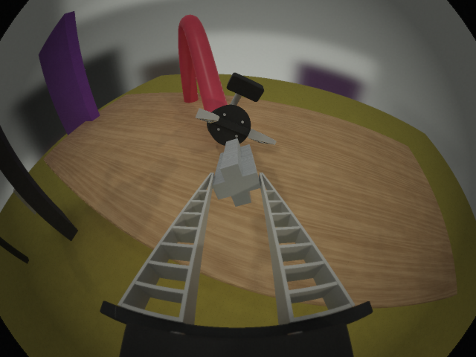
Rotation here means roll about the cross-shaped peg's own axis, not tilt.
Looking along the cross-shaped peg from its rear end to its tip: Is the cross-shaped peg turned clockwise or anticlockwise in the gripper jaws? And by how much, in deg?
Anticlockwise, 18.4°
